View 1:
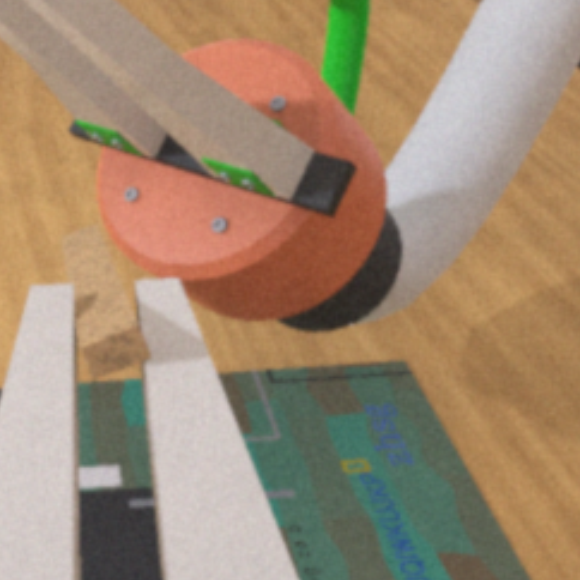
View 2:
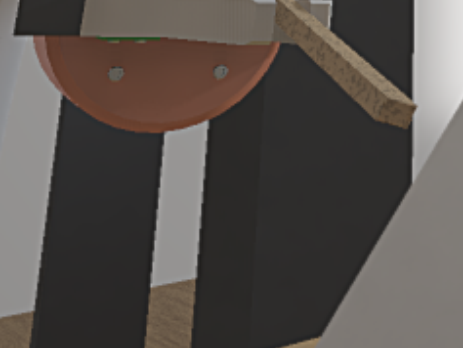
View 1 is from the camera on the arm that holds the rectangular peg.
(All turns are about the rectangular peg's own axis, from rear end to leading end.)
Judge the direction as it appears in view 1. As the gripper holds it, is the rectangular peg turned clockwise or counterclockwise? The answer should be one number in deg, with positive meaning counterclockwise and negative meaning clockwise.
18
